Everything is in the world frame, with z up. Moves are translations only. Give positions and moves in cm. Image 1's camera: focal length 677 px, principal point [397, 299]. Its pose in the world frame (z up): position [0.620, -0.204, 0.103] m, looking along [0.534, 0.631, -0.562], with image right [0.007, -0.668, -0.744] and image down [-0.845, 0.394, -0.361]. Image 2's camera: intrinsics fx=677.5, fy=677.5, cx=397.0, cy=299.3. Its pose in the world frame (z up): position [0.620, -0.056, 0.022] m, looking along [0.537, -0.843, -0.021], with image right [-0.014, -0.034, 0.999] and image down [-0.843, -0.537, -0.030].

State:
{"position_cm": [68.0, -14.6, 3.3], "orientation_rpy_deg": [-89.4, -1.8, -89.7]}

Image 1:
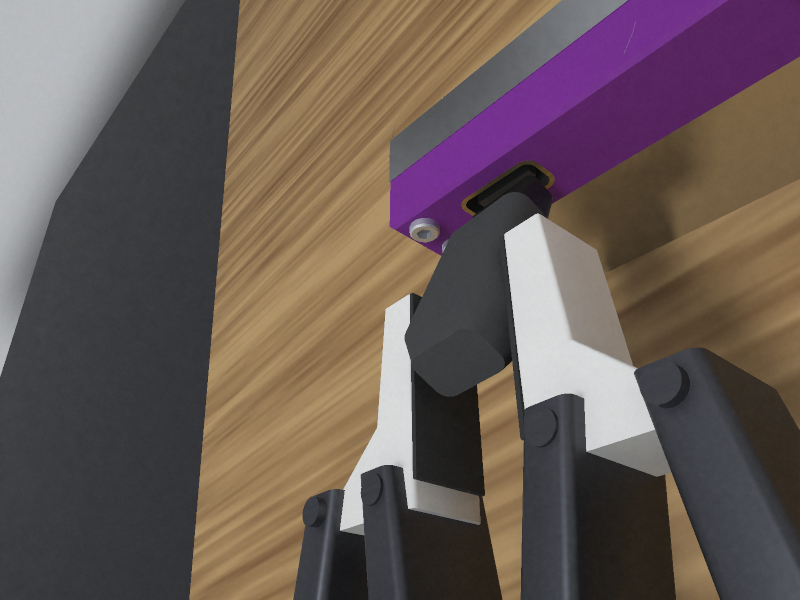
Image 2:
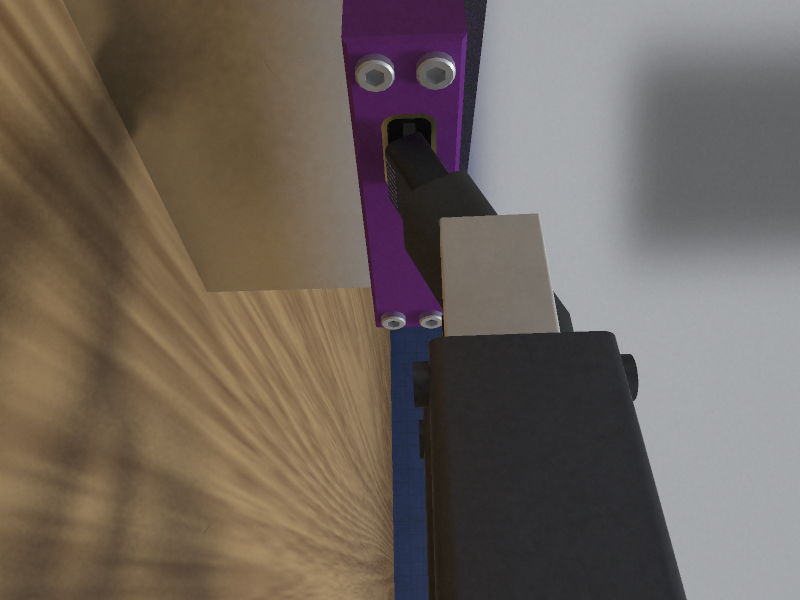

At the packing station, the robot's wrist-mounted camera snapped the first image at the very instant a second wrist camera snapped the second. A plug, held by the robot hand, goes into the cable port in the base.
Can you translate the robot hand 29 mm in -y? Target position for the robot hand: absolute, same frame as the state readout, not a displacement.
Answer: [68.0, -17.5, 3.3]

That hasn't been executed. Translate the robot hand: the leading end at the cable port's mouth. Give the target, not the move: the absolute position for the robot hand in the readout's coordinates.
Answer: [68.3, -14.6, 3.4]
